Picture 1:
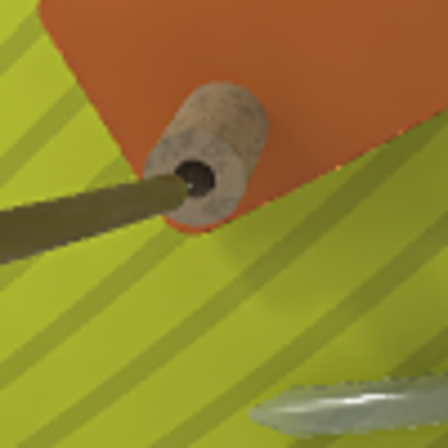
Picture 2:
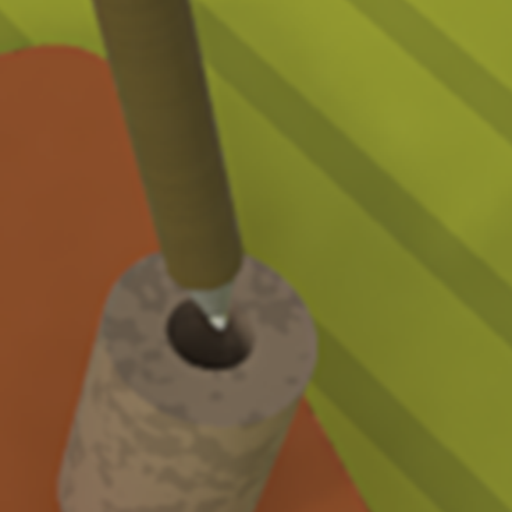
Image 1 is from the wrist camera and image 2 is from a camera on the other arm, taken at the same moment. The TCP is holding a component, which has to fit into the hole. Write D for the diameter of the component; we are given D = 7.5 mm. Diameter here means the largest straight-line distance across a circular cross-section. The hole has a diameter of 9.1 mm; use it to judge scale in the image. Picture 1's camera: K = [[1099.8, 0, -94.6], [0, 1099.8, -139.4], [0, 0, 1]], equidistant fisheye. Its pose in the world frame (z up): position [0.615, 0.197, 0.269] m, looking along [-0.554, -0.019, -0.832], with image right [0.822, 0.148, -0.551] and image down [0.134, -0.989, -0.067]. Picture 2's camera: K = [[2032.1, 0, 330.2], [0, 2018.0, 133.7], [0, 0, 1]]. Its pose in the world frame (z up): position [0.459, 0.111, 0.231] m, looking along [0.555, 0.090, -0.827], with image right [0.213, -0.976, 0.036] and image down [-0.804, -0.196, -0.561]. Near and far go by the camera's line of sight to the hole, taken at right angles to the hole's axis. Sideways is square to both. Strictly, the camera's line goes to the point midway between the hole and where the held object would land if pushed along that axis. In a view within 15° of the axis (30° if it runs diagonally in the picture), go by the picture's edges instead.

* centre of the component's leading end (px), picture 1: (188, 186)
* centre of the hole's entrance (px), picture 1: (193, 179)
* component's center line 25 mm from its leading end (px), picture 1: (148, 198)
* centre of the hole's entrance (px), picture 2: (210, 333)
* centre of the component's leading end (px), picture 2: (220, 324)
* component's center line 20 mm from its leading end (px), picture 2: (193, 213)
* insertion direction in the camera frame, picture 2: [-0.23, 0.63, 0.74]
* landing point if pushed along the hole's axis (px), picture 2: (215, 339)
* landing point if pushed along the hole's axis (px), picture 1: (190, 181)
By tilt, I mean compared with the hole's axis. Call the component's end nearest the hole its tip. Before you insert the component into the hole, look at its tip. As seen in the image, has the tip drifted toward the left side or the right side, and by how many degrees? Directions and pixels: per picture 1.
The right side, 13 degrees
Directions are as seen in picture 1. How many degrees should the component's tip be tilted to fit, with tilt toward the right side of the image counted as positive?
-13°
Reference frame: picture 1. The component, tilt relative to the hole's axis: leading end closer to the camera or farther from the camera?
farther
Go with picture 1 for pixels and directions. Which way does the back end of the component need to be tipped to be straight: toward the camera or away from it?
The back end needs to be tipped away from the camera.
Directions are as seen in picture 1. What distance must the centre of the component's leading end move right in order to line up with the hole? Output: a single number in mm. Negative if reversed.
0.3
